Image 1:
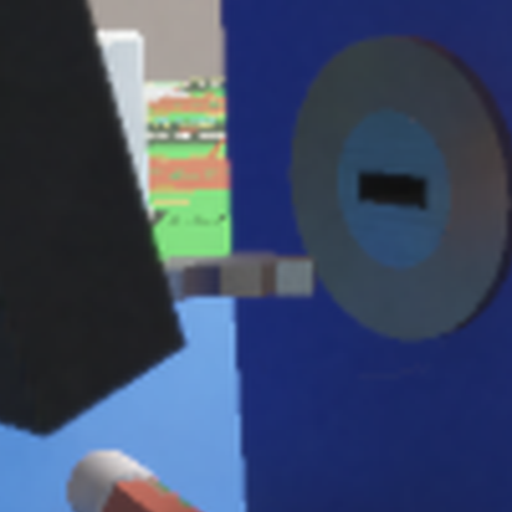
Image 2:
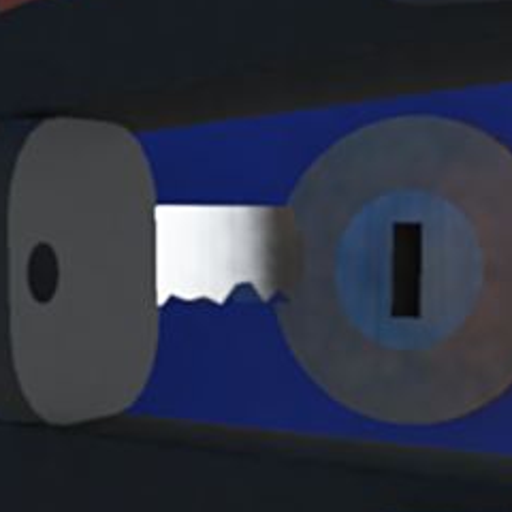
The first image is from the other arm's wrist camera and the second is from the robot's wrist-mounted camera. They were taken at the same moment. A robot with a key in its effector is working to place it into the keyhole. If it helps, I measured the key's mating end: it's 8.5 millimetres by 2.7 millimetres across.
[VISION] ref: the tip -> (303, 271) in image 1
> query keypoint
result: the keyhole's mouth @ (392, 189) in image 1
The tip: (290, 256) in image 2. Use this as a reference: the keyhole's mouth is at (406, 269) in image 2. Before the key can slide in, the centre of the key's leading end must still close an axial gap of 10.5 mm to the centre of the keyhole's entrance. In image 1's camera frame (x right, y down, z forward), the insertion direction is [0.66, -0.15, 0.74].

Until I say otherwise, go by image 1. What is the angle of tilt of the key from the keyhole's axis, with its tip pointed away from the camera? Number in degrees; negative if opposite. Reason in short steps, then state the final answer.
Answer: If it were straight, the key would be seen about 49° from end-on
It's seen about 44° from end-on
Its tail end leans 49 - 44 = 5° towards the camera, so its tip points away from the camera
Final answer: 5
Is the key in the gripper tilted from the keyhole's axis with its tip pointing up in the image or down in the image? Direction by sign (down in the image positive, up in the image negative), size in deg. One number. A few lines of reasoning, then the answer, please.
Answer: Tip at (303, 271)
10 mm back along its center line: (221, 276)
If it were straight, that would be at (216, 289)
The difference has a component of 12.2 px up in the image
At about 11.86 px/mm, that's 12.2 / 11.86 = 1.0 mm
Its tail end leans asin(1.0 / 10) = 6° that way, so its tip points down in the image
Final answer: 6
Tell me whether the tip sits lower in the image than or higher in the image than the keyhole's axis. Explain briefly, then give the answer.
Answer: Tip at (303, 271), keyhole at (392, 189)
Gap along the axis ≈ 10.5 mm
Pushed straight in, it lands at (387, 254)
Its miss has a component of 63.0 px down in the image
Scale that way ≈ 10.87 px/mm
Offset = 63.0 / 10.87 = 5.8 mm
Final answer: lower
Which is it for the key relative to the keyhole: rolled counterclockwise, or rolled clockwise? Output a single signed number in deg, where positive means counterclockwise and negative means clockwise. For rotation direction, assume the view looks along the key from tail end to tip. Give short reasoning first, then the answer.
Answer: Across its tip, its midline runs from (303, 287) to (304, 256)
Matched to the keyhole, that would run from (303, 287) to (304, 256)
So it's rolled about 0°
Final answer: 0
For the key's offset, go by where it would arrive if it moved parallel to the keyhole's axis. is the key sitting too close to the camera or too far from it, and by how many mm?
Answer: too far from the camera, 2.2 mm
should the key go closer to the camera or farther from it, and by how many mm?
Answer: closer to the camera, 2.2 mm
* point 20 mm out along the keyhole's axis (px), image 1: (225, 218)
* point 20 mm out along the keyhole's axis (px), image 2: (299, 263)
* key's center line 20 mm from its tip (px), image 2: (190, 262)
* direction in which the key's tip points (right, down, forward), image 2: [0.53, -0.05, 0.85]
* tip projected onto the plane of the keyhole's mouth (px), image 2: (345, 259)
